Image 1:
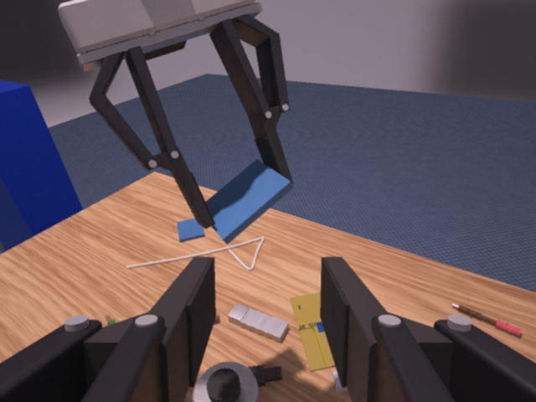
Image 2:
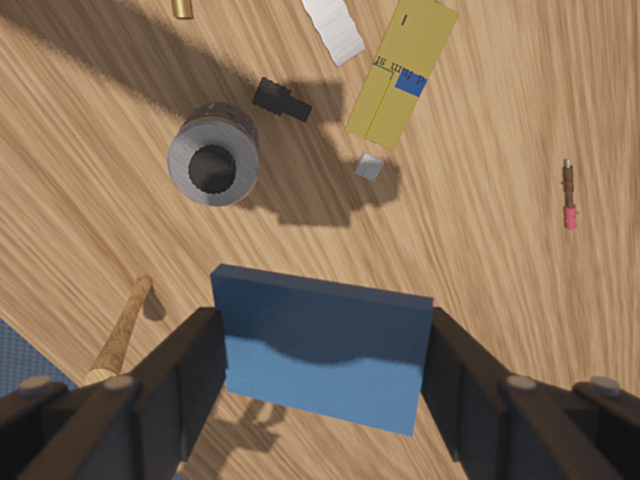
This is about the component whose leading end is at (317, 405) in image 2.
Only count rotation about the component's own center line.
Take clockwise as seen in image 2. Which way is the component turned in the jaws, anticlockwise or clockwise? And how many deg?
16° clockwise
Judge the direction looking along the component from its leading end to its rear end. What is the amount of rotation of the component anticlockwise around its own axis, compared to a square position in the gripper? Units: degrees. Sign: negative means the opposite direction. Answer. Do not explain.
16
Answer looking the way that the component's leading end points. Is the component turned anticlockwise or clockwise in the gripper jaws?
clockwise
